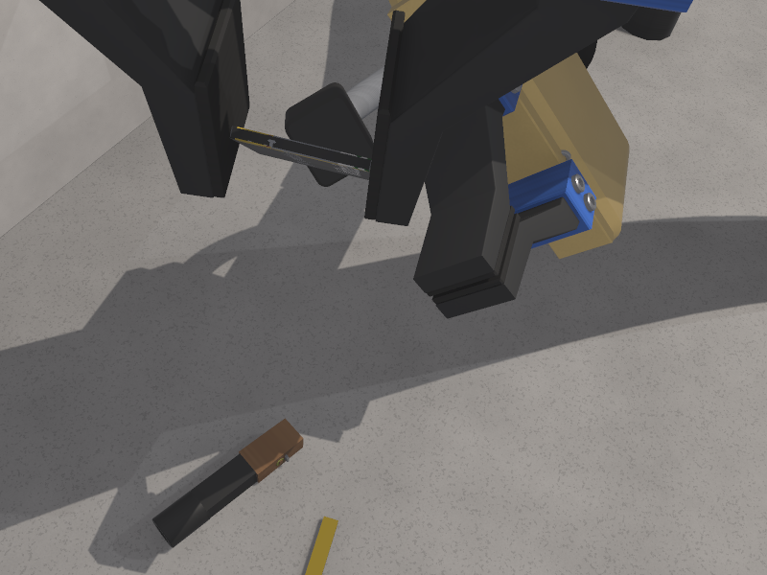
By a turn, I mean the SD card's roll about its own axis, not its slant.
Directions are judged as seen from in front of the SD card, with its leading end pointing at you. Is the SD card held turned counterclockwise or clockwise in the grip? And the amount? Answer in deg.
5 deg counterclockwise

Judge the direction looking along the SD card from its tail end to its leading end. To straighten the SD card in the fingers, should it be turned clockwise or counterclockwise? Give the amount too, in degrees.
5 deg counterclockwise
